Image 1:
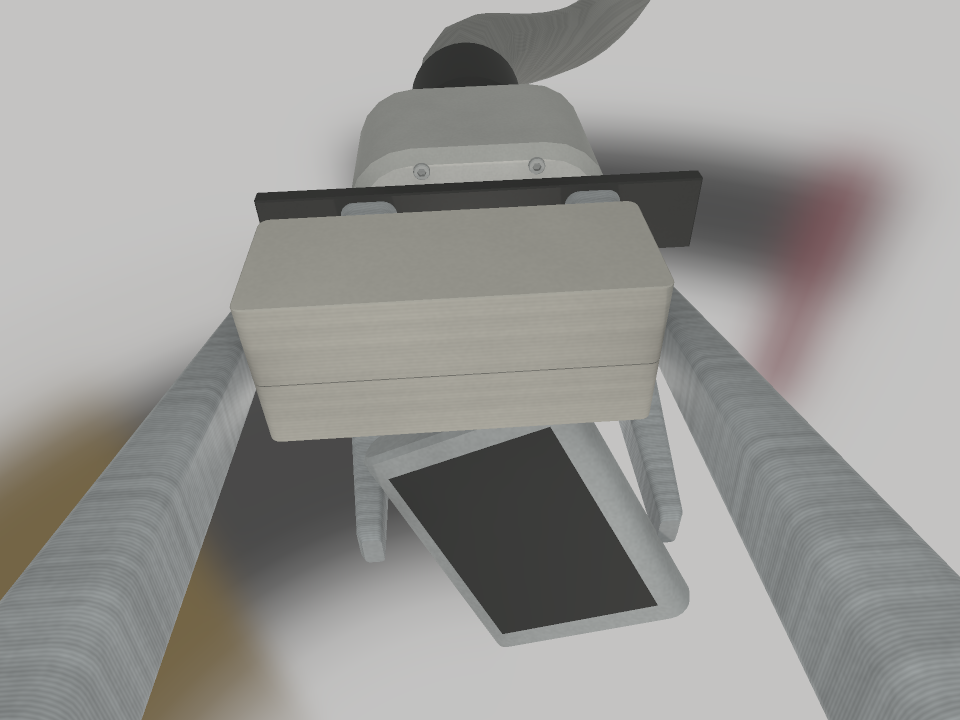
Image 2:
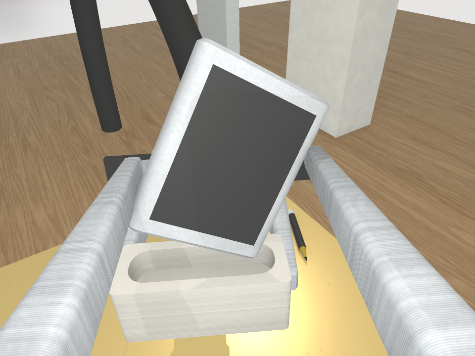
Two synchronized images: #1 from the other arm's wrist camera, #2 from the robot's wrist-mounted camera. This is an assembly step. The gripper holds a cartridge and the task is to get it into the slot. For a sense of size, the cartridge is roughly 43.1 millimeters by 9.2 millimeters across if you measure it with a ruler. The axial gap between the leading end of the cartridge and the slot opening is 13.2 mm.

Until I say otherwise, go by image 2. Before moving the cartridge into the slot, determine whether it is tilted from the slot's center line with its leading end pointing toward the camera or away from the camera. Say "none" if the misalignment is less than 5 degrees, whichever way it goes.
Toward
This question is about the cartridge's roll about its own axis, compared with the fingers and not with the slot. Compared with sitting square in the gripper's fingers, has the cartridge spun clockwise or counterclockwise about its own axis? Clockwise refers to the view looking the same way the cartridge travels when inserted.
Counterclockwise
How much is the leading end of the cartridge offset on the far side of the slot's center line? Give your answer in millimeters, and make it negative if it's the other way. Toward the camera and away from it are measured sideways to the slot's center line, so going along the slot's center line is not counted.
-4.2
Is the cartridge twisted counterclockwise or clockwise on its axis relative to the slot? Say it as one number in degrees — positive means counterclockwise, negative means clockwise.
14
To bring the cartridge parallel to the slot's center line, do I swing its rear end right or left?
Left
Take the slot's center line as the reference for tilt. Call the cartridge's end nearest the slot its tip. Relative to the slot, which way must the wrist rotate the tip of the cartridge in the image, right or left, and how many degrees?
Right, 29 degrees
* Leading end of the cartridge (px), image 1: (456, 417)
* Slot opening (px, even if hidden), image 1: (459, 378)
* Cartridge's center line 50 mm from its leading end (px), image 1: (581, 606)
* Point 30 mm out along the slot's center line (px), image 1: (466, 495)
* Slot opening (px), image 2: (202, 261)
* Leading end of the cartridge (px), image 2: (195, 240)
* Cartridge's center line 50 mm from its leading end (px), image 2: (264, 85)
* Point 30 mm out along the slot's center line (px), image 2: (192, 186)
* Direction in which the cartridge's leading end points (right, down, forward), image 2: [-0.41, 0.90, 0.18]
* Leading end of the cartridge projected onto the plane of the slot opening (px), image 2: (199, 271)
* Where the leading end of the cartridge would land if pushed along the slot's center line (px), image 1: (453, 361)
